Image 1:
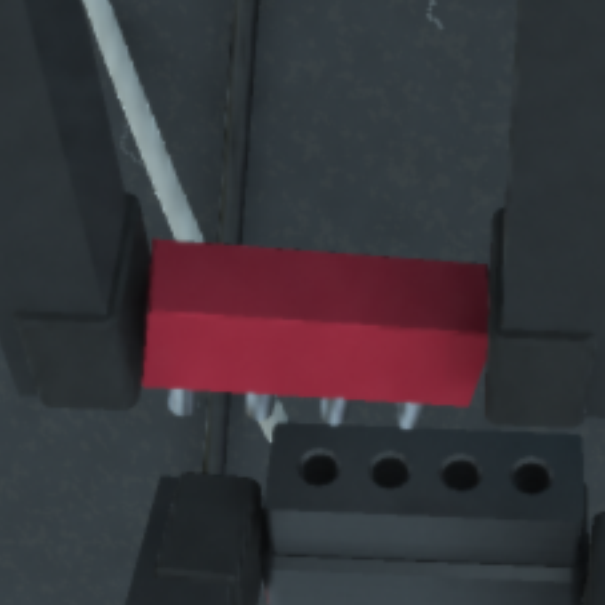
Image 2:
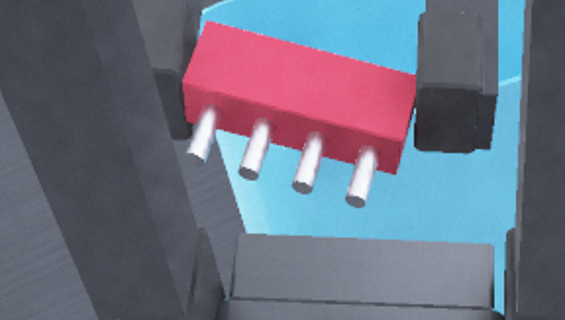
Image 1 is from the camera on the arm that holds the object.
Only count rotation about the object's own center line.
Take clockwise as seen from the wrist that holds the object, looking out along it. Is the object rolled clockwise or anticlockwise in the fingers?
Anticlockwise
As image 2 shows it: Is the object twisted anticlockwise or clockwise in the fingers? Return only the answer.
Clockwise
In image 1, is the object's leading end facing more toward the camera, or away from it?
Away
